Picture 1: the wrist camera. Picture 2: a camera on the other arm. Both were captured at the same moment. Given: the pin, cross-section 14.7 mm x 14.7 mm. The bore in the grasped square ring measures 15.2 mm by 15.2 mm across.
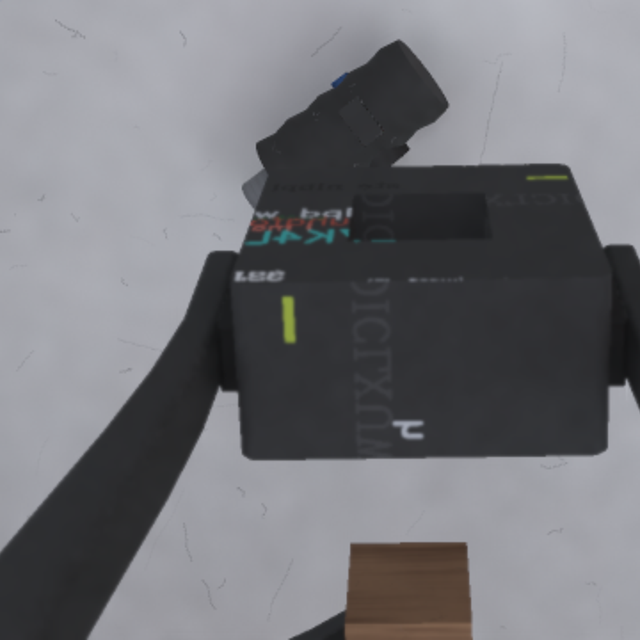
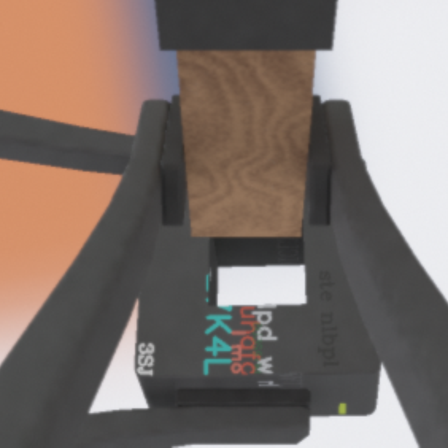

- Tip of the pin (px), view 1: (408, 581)
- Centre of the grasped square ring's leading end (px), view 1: (422, 374)
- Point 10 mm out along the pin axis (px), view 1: (406, 510)
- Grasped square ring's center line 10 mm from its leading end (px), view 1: (421, 293)
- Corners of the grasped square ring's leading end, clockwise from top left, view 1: (278, 311), (565, 306), (610, 457), (239, 462)
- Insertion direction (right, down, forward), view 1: [0.02, 0.95, 0.32]
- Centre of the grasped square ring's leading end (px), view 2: (256, 259)
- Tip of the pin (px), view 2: (246, 188)
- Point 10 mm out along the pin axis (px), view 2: (246, 221)
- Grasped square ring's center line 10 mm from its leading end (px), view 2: (259, 285)
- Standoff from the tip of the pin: 27 mm
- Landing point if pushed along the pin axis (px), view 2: (257, 174)
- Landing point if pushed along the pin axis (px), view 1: (426, 572)

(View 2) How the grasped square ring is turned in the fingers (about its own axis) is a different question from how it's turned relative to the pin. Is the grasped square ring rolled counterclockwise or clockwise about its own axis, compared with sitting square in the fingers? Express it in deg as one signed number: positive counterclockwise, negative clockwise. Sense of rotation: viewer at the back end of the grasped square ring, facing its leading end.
0.0

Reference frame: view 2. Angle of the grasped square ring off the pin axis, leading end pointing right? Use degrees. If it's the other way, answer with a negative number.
-3.1

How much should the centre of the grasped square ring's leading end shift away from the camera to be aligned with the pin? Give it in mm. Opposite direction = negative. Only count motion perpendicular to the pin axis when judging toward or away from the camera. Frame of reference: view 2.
-2
